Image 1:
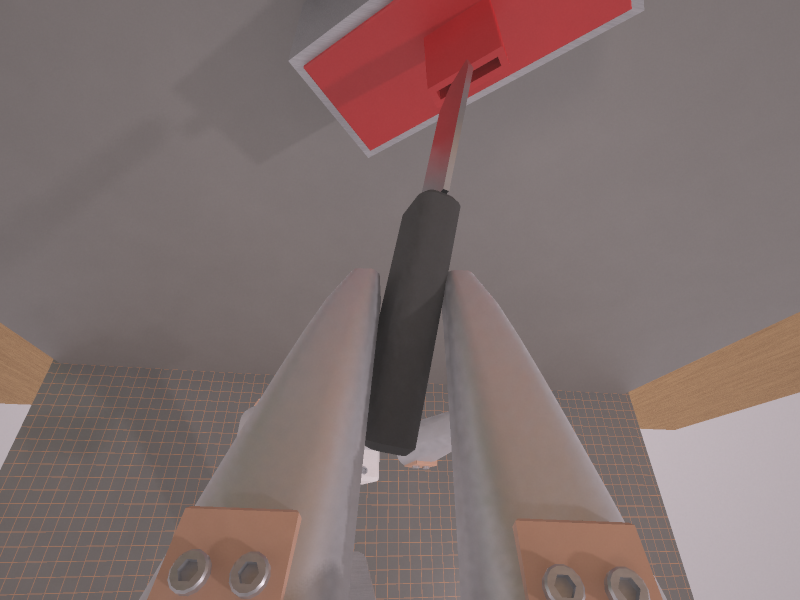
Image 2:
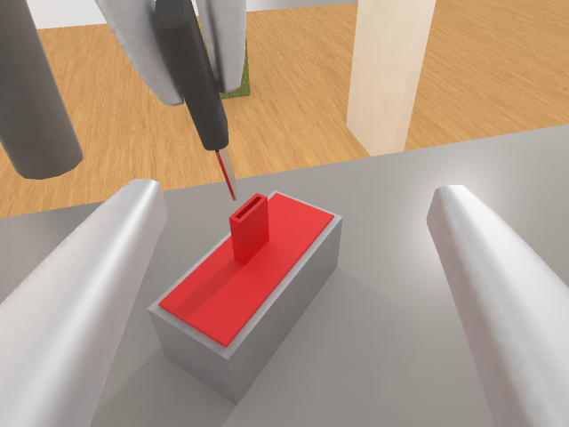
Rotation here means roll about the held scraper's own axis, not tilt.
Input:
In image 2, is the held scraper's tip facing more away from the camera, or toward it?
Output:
away
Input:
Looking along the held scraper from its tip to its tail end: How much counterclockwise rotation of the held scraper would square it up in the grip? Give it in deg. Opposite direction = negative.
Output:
-20
